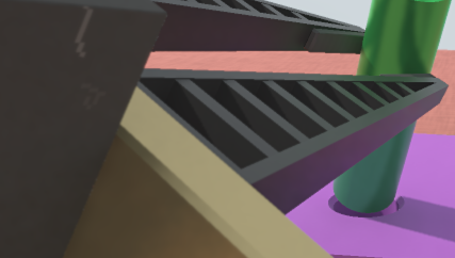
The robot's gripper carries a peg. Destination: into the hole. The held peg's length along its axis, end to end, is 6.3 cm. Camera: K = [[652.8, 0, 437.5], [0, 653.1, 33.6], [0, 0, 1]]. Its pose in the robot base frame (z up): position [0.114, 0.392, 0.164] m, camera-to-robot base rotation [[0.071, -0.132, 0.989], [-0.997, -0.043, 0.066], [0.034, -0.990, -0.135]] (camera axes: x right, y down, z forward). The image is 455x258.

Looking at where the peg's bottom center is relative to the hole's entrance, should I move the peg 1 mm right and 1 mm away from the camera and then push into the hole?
Not yet. Tilt the peg's top 9.1° left and 25.9° away from the camera, pivoting on its bottom. Then make that move, and guide it straight in.
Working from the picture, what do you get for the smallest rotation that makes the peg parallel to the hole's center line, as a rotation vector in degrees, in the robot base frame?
[-14, 24, 0]
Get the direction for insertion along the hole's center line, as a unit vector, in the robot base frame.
[0.00, 0.00, -1.00]
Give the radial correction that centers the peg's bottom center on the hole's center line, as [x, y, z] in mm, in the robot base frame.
[1.2, -0.5, 0.0]
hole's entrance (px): [366, 201]
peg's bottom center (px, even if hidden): [364, 190]
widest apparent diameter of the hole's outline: 66 px
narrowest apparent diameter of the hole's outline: 26 px
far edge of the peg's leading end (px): [366, 170]
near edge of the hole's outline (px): [366, 215]
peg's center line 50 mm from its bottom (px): [403, 30]
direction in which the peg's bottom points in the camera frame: [-0.23, 0.82, 0.53]
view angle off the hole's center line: 67.8°
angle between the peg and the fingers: 65.7°
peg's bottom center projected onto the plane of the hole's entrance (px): [363, 203]
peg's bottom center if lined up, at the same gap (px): [366, 188]
